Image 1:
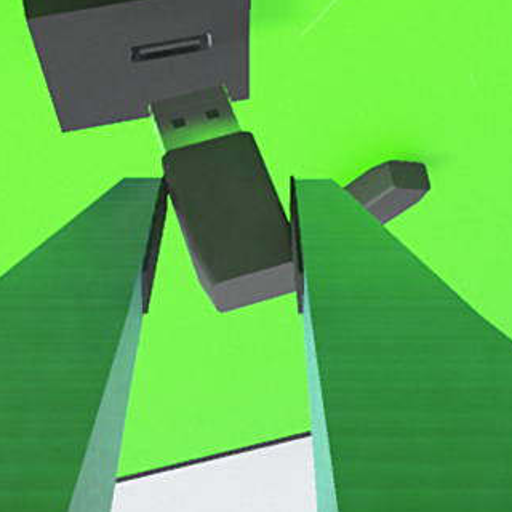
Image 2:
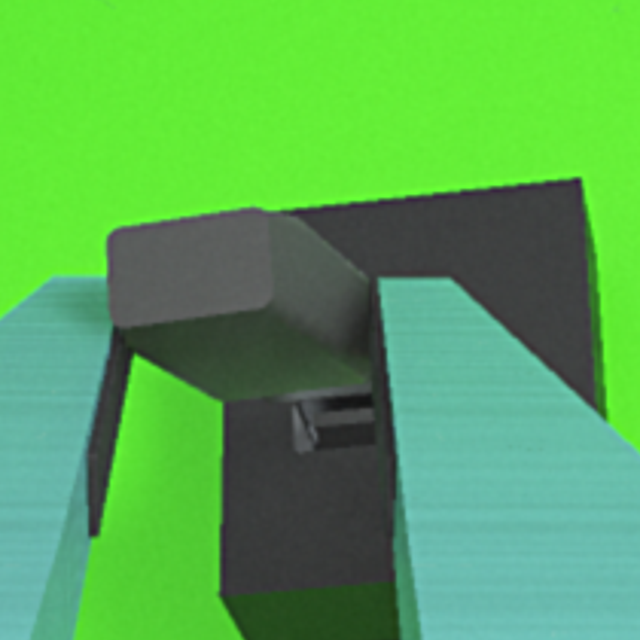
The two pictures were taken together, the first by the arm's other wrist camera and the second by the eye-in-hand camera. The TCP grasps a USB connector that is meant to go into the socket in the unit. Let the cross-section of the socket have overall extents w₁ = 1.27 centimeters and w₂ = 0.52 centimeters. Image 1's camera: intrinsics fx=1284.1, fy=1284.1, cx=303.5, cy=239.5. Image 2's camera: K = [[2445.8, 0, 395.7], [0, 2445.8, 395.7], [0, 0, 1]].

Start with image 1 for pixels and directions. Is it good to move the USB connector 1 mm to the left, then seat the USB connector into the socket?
No. Tilt the USB connector's back end 6 deg to the left and 17 deg away from the viewer, pivoting on its tip. Then make that move, and push it straight in.
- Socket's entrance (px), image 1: (170, 48)
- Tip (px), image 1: (187, 102)
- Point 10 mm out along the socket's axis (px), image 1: (182, 104)
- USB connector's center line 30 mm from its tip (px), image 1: (242, 249)
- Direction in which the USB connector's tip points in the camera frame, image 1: [-0.31, -0.75, 0.58]
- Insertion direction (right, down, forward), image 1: [-0.22, -0.92, 0.33]
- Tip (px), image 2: (333, 369)
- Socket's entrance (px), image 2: (364, 419)
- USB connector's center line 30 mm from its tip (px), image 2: (219, 289)
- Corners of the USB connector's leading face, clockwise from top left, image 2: (263, 352), (400, 333), (405, 386), (267, 404)
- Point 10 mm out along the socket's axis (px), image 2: (343, 363)
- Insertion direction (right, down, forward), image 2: [0.17, 0.48, 0.86]
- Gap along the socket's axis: 10 mm
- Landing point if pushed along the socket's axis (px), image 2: (356, 425)
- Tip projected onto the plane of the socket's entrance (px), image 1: (175, 45)
